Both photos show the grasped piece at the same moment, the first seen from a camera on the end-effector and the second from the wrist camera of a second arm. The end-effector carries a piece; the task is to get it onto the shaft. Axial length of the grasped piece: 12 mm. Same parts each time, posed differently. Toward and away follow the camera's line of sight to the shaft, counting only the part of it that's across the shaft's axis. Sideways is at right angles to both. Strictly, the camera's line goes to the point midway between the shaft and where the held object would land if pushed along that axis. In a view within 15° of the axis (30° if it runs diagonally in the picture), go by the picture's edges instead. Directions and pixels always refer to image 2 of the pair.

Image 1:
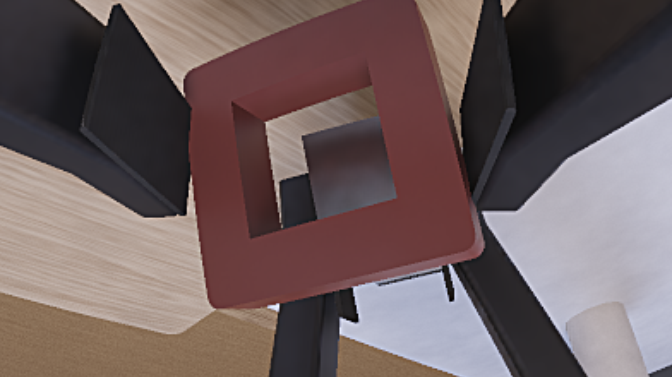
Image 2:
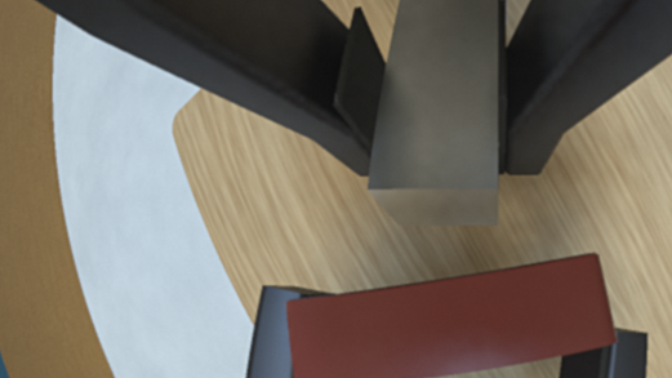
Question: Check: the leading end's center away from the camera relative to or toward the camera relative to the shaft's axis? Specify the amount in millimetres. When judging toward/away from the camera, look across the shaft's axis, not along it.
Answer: Toward, 3 mm

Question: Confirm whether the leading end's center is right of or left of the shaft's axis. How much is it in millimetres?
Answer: Right, 3 mm

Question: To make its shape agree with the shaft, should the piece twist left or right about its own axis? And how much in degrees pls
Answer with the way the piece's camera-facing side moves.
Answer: Left, 1°

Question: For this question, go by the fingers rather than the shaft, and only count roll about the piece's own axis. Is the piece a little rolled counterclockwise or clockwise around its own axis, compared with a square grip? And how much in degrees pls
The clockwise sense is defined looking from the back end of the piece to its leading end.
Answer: Counterclockwise, 11°
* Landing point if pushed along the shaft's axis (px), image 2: (454,205)

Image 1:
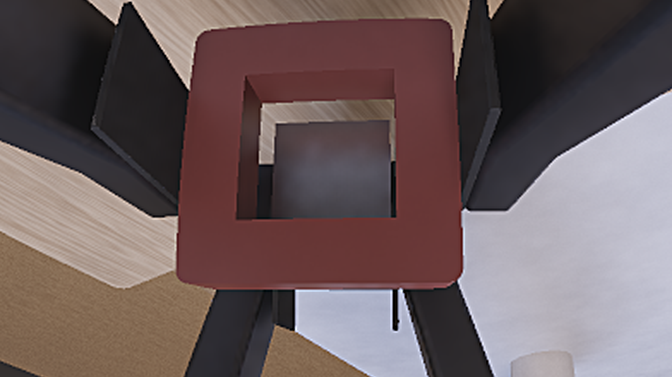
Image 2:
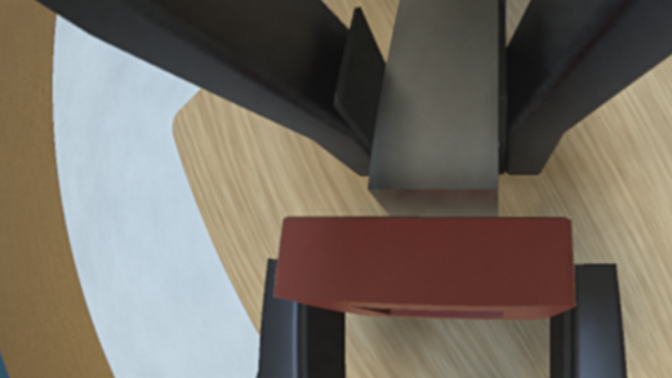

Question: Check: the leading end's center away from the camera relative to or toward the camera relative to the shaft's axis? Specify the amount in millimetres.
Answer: 0 mm

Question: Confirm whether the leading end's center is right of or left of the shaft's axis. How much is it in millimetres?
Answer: 0 mm

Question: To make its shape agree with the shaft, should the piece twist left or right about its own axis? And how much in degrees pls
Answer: 0°

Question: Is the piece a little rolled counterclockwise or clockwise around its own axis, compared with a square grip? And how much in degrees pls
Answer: 0°

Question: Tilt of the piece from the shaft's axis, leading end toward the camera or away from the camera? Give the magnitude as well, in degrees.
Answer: 0°
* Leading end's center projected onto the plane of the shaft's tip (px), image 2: (440,209)

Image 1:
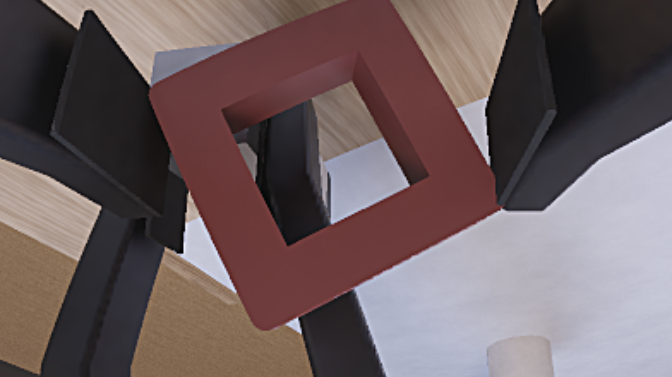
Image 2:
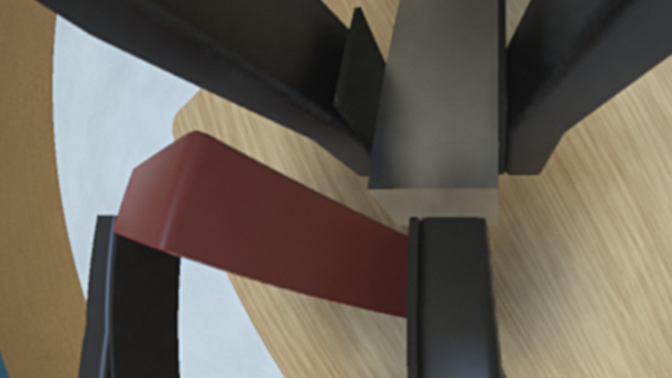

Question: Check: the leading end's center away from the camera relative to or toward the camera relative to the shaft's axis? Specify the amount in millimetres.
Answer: Toward, 7 mm

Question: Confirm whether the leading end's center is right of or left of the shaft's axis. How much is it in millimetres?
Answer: Left, 30 mm

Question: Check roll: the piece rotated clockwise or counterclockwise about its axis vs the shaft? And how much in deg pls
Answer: Counterclockwise, 28°

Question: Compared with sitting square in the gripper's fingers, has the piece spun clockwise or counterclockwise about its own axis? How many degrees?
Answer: Counterclockwise, 28°
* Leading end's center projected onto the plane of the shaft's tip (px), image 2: (273,177)

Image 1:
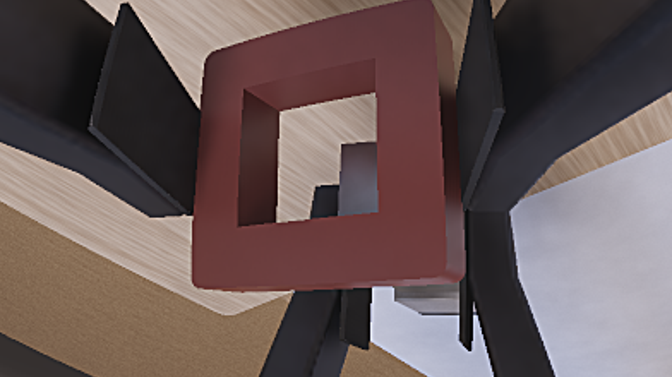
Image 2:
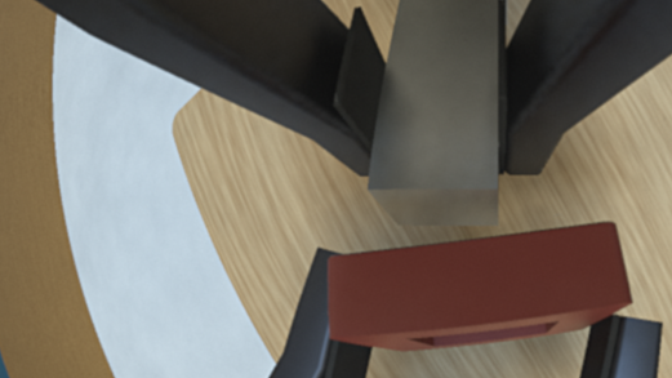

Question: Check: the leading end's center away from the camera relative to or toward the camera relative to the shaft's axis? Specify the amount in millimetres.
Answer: Away, 1 mm

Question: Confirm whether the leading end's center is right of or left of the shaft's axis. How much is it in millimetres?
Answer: Right, 8 mm

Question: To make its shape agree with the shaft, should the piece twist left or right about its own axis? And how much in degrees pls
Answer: Right, 1°

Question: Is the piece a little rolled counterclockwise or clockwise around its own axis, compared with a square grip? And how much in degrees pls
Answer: Counterclockwise, 1°

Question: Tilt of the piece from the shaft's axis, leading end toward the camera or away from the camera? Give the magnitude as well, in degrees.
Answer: Away, 5°
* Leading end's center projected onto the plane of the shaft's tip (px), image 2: (480,213)
